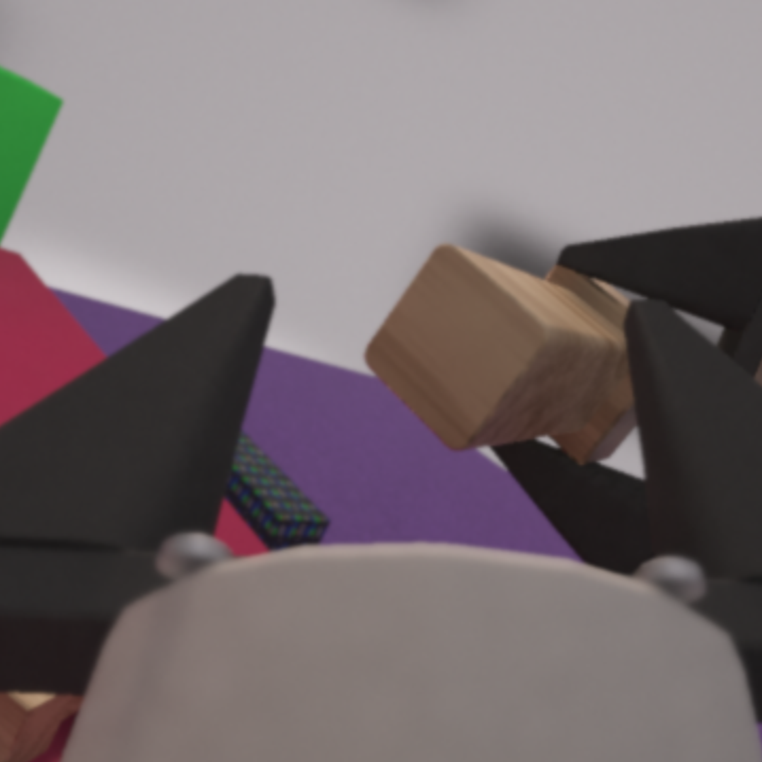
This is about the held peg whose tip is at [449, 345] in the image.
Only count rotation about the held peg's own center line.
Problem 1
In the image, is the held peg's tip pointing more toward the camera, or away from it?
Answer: toward
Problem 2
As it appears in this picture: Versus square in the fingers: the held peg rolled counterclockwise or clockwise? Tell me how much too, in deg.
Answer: 17 degrees clockwise
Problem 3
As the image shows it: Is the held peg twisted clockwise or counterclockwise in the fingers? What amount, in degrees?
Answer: 17 degrees clockwise
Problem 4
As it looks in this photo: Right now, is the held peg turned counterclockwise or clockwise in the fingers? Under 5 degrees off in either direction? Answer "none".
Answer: clockwise
